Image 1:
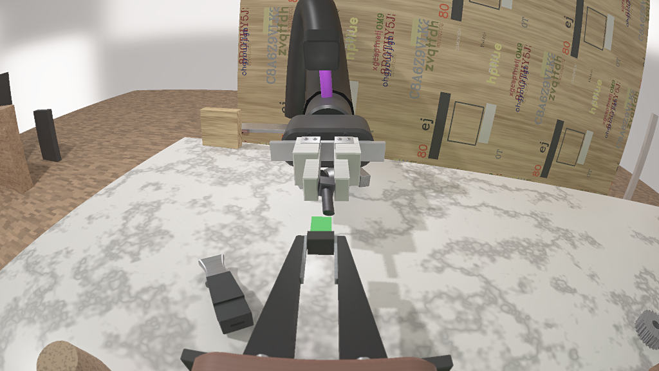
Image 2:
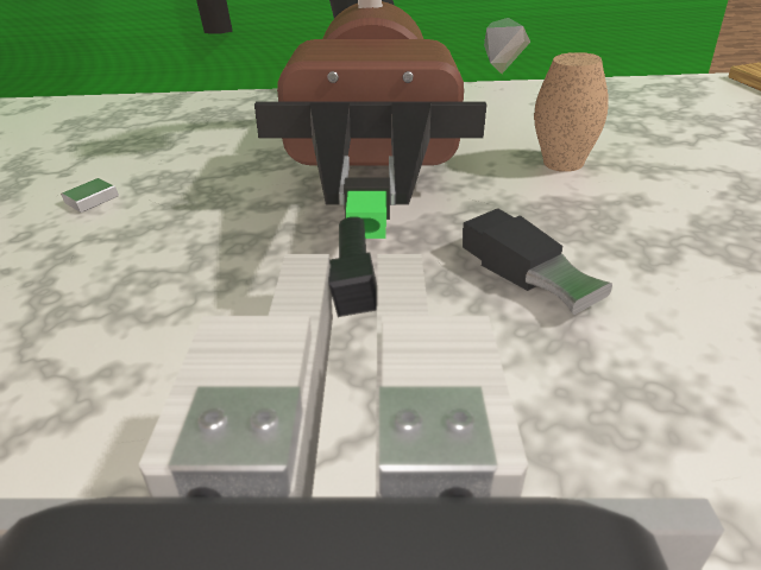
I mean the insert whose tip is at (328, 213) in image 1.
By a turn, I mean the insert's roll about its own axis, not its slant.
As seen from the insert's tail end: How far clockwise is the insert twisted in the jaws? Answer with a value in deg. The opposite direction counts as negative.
-10

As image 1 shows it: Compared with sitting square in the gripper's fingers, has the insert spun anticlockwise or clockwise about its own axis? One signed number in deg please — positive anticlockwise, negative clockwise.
-10

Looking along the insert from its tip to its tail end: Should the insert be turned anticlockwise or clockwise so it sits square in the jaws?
Anticlockwise

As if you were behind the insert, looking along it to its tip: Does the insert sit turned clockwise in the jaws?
No
